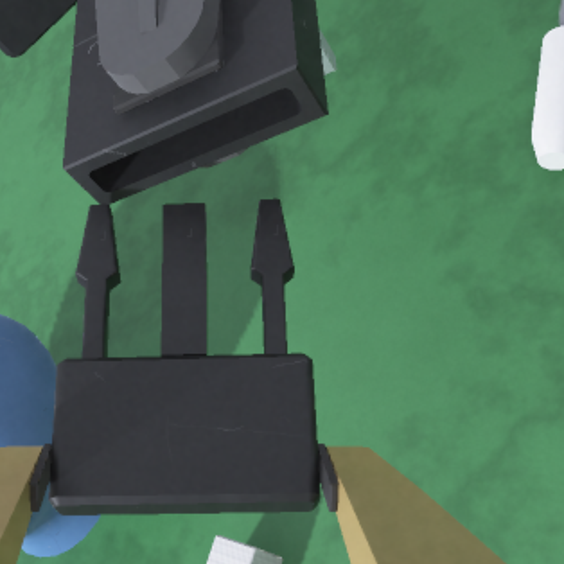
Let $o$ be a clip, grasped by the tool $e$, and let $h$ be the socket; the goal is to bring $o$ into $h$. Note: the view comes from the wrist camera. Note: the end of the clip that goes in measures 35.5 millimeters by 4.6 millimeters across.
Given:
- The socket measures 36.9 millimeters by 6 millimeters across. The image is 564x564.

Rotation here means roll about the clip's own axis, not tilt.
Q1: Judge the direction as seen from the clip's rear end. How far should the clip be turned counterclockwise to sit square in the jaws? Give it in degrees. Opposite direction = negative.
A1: -3
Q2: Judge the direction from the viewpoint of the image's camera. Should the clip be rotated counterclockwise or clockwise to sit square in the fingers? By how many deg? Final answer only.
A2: Clockwise, 3°
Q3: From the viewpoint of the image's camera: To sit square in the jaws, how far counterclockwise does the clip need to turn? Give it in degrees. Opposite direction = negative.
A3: -3
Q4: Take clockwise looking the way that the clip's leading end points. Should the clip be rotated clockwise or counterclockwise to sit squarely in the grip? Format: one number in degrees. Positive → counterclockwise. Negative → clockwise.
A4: -3
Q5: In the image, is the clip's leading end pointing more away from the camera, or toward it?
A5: Away
